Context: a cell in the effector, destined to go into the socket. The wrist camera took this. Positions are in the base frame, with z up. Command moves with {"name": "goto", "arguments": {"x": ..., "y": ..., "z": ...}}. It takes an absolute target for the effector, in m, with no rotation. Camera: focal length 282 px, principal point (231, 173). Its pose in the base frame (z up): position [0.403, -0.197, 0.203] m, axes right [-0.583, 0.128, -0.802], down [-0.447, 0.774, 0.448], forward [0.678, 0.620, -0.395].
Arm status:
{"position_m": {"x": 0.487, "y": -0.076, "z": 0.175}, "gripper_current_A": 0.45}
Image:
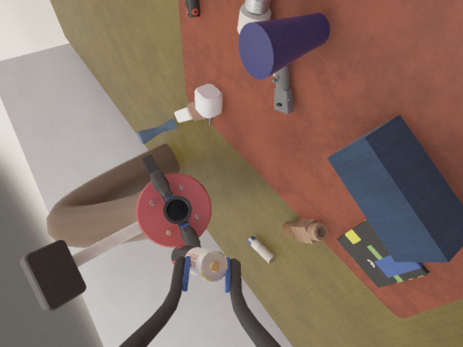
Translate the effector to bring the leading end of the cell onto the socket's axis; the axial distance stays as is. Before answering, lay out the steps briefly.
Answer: Now at {"x": 0.487, "y": -0.076, "z": 0.175}
Move by {"x": 0.018, "y": -0.020, "z": -0.012}
x: 0.487 + 0.018 = 0.505
y: -0.076 - 0.020 = -0.096
z: 0.175 - 0.012 = 0.163
=> {"name": "goto", "arguments": {"x": 0.505, "y": -0.096, "z": 0.163}}
